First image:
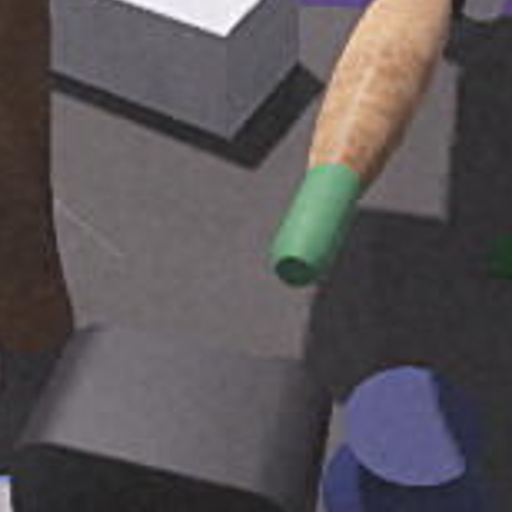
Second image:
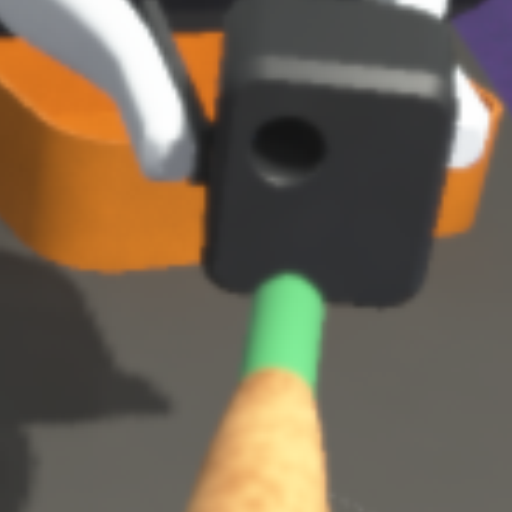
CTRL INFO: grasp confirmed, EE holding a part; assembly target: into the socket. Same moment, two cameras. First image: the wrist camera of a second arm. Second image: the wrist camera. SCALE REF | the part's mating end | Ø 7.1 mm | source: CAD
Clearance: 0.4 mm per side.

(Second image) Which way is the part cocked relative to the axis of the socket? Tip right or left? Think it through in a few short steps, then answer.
Tip at (288, 295)
30 mm back along its center line: (261, 488)
If it were straight, that would be at (288, 499)
The difference has a component of 27.5 px left
At about 11.61 px/mm, that's 27.5 / 11.61 = 2.4 mm
Its tail end leans asin(2.4 / 30) = 5° that way, so its tip points right
So: right
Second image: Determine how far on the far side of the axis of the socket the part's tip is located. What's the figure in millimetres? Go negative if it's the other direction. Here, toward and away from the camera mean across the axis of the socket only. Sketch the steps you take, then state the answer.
The second image: tip at (288, 295), socket at (287, 150)
The first image: tip at (294, 272), socket at (248, 419)
Let g be the gap along the axis, d the offset away from the second image's camera, and s the offset to the right in the second image
s ≈ 0.1 mm
In the second image it looks 14.2 mm out along the axis: 0.52 g + 0.85 d = 14.2
In the first image it looks 17.4 mm out along the axis: 0.74 g - 0.68 d - 0.01 s = 17.4
Solving: g = 24.9 mm, d = 1.5 mm
So: +1.5
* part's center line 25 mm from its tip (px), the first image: (349, 151)
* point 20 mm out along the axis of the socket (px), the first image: (289, 290)
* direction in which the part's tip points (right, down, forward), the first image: [-0.35, 0.58, -0.73]
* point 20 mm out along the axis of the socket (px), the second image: (287, 255)
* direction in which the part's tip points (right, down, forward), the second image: [0.10, -0.60, 0.79]
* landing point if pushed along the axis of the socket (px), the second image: (288, 161)
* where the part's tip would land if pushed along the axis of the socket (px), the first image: (244, 428)
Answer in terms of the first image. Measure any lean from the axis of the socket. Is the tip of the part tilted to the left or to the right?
The tip is tilted to the left.
